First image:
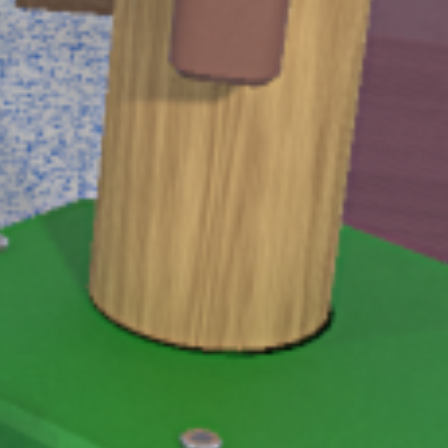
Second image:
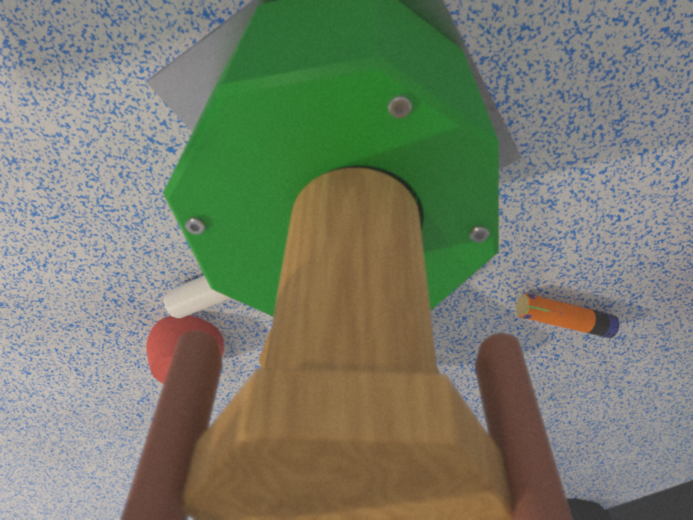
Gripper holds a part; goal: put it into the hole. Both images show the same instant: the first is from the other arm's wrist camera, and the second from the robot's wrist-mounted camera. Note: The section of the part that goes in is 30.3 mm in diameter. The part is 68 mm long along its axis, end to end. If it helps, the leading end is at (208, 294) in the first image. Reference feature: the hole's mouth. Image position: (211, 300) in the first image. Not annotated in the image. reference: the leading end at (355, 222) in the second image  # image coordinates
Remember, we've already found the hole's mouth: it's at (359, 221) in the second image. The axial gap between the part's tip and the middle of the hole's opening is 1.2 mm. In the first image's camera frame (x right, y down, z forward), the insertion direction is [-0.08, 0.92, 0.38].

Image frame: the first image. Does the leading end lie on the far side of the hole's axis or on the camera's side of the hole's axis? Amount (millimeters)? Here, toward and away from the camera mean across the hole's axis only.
camera's side, 0.9 mm

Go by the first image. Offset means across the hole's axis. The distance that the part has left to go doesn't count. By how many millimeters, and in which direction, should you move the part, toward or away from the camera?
0.9 mm away from the camera

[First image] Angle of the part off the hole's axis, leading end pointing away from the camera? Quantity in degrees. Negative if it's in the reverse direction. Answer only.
1

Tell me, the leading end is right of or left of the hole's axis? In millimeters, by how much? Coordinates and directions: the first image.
left, 0.5 mm
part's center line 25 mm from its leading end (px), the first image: (229, 108)
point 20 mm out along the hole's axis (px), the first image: (227, 153)
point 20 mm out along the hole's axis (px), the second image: (359, 278)
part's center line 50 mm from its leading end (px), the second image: (349, 405)
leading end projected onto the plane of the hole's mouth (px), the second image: (355, 219)
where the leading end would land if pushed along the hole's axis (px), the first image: (207, 303)
